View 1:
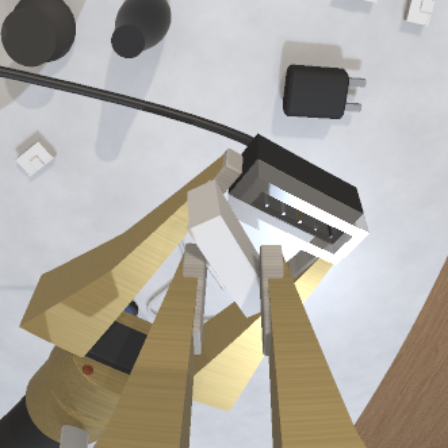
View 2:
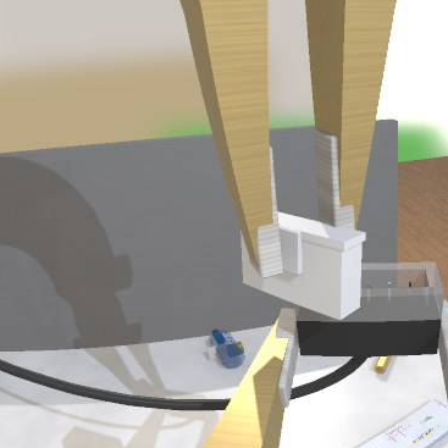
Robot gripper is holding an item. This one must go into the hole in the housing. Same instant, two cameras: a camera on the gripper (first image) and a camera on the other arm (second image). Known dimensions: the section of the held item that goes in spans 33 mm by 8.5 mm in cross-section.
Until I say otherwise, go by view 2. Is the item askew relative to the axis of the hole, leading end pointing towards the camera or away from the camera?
Towards
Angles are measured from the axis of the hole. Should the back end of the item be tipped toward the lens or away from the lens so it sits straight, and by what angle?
Toward the lens, 11.6°
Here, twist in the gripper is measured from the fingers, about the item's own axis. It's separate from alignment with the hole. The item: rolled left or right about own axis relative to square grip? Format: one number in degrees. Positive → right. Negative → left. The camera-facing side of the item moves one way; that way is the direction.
26.1
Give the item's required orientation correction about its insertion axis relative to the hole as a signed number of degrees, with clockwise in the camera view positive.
-32.5°
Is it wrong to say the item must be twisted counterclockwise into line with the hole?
No
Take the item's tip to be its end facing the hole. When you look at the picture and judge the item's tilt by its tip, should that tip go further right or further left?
The tip should go further right.
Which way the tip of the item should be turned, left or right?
It should be turned to the right.
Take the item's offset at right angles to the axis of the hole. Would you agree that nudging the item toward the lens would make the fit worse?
Yes
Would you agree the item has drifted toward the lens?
Yes
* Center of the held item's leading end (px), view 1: x=226, y=228
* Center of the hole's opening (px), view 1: x=300, y=225
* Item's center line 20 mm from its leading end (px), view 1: x=234, y=269
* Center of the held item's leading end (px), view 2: x=298, y=296
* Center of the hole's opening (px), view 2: x=368, y=278
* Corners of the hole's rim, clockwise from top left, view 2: x=311, y=269, x=425, y=268, x=429, y=287, x=307, y=288
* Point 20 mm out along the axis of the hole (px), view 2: x=368, y=217
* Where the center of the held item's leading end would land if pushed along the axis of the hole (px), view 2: x=298, y=302
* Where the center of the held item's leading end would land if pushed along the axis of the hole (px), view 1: x=226, y=223
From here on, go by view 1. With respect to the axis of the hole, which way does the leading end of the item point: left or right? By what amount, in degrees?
Left, 8.5°
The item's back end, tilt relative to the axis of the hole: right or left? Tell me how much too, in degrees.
Right, 8.5°
